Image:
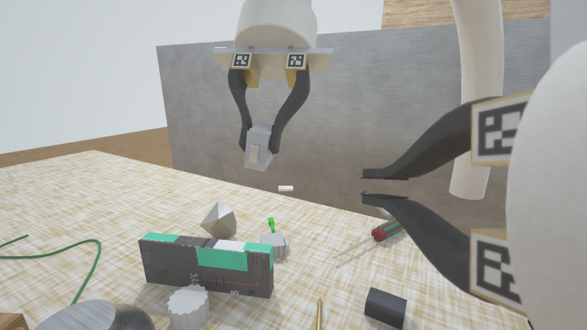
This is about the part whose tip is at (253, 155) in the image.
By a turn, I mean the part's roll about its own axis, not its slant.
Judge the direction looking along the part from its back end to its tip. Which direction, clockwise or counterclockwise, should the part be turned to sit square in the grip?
clockwise
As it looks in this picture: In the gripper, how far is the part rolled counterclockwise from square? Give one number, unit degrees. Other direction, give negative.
-8.8
